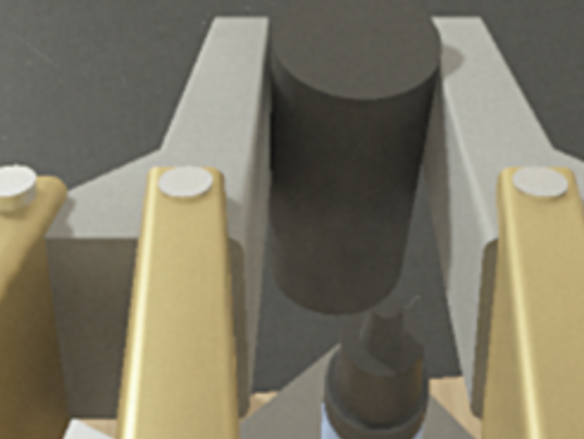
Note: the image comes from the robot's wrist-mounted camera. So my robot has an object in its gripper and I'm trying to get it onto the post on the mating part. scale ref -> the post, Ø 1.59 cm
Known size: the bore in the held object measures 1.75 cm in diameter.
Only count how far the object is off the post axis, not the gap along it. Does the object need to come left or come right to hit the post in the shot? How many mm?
Right, 8.6 mm

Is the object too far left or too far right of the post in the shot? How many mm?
Left, 8.6 mm

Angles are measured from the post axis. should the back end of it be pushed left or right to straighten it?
left

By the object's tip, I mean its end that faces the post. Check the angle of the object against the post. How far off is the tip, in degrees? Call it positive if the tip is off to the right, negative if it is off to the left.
-2°

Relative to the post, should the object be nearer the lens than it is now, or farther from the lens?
Farther

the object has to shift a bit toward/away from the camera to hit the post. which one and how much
away, 8.1 mm

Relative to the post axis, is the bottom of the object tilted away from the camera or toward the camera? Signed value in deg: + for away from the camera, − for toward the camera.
-1

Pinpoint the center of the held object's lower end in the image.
(334, 255)

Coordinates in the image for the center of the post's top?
(386, 305)

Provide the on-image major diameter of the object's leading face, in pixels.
136 px

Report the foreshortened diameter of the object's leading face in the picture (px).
114 px

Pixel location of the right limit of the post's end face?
(400, 306)

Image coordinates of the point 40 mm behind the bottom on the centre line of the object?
(356, 49)

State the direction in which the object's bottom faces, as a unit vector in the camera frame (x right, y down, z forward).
[-0.05, 0.77, 0.63]

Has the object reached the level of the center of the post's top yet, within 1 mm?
no

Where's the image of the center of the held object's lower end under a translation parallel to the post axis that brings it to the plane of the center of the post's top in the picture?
(330, 344)
